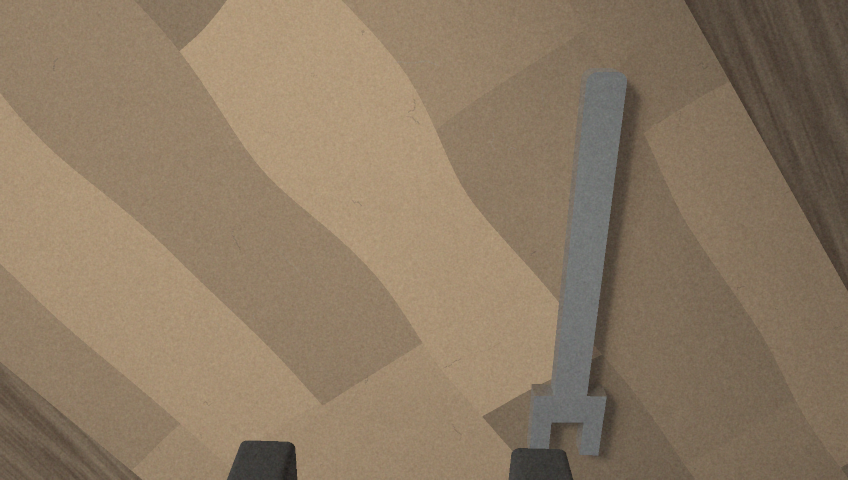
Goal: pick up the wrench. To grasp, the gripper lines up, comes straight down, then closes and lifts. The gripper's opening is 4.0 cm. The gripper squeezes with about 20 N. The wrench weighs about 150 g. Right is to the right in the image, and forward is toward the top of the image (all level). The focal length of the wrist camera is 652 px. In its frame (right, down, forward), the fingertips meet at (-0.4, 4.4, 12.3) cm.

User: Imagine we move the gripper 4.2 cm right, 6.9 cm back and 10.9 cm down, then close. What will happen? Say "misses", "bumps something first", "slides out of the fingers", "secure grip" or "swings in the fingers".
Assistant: misses
